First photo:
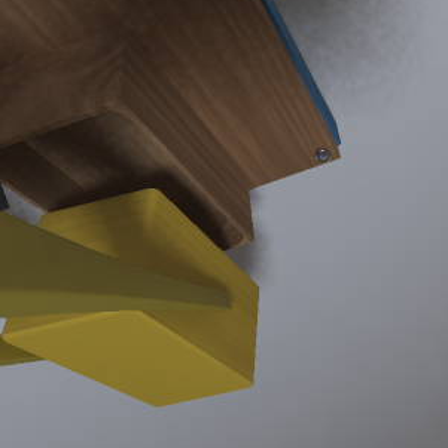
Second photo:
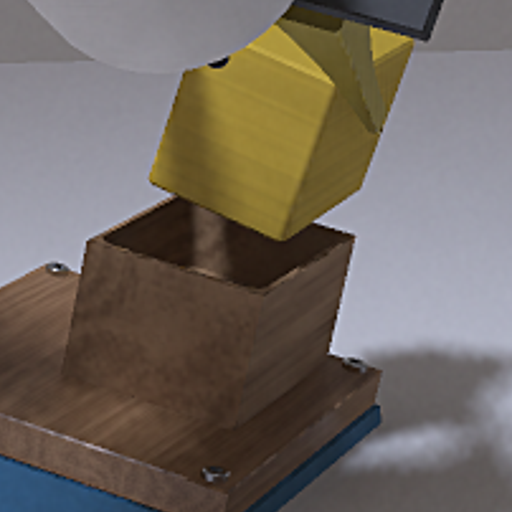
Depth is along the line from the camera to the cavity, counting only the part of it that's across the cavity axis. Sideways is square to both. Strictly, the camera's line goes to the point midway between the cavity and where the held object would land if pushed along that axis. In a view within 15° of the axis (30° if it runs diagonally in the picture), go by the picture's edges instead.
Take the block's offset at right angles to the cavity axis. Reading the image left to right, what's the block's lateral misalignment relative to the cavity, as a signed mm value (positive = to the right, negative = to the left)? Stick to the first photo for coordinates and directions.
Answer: +8.6 mm
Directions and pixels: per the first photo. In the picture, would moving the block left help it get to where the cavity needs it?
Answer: Yes
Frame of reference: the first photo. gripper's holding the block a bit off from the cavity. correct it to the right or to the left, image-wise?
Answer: to the left
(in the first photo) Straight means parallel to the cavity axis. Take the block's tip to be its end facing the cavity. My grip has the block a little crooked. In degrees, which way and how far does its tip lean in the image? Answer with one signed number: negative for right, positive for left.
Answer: -7°
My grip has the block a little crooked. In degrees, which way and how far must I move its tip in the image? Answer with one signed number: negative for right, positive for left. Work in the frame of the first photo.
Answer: 7°
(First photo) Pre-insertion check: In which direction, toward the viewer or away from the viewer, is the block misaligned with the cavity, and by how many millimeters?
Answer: Away from the viewer, 11.3 mm
